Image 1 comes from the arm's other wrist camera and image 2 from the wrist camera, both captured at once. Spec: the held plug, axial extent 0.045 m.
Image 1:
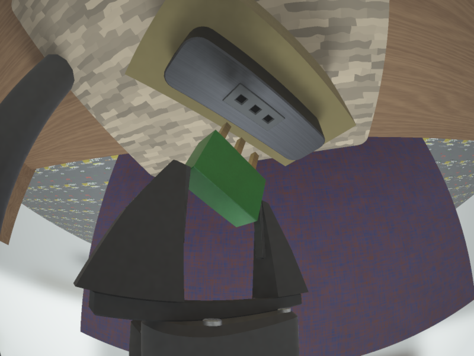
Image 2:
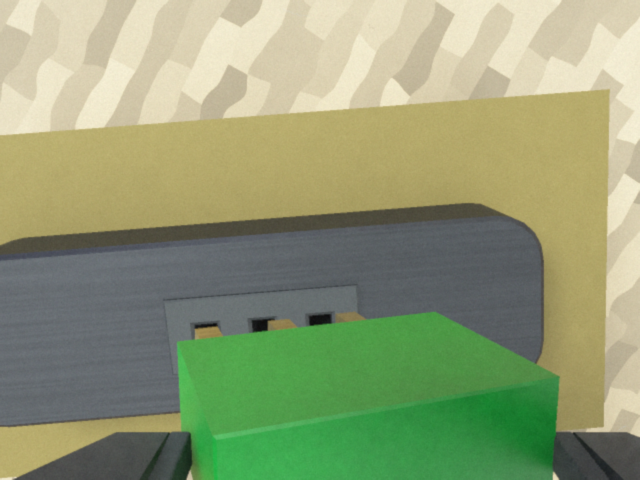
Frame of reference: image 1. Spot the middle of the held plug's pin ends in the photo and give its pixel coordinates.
(241, 140)
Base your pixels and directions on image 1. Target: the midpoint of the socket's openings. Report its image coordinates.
(255, 109)
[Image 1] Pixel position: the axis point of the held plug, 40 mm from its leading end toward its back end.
(220, 193)
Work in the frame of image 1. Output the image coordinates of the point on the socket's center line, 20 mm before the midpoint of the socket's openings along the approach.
(257, 131)
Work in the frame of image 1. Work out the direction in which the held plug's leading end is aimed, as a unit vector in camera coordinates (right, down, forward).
[0.24, -0.69, 0.69]
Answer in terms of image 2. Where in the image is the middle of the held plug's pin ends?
(278, 330)
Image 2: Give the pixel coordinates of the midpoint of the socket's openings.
(263, 331)
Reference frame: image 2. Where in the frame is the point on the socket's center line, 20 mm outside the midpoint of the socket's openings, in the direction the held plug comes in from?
(257, 369)
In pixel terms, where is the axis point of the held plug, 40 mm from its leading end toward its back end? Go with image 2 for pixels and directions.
(383, 443)
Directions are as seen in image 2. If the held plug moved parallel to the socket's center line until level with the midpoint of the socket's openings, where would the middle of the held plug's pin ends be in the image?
(283, 290)
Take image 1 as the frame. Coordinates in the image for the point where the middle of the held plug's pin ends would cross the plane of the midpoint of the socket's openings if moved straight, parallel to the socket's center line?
(240, 113)
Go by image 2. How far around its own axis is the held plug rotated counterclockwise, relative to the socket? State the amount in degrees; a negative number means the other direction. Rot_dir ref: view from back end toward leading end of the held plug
-4.3
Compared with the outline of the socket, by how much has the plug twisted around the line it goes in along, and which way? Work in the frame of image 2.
Clockwise, 4.3°.
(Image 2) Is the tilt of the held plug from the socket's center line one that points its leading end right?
no
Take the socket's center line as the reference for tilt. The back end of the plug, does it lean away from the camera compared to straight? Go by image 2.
No
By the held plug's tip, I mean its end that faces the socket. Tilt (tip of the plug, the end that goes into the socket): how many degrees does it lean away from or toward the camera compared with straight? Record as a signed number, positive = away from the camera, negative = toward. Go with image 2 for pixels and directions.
4.1°
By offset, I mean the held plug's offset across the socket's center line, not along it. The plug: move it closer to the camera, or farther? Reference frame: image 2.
Farther
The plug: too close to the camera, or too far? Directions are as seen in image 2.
Too close
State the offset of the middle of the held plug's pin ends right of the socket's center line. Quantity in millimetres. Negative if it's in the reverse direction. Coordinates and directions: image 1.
-9
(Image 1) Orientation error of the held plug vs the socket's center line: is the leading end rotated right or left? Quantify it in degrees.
right, 12.5 degrees
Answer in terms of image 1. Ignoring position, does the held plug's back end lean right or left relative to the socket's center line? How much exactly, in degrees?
left, 12.5 degrees
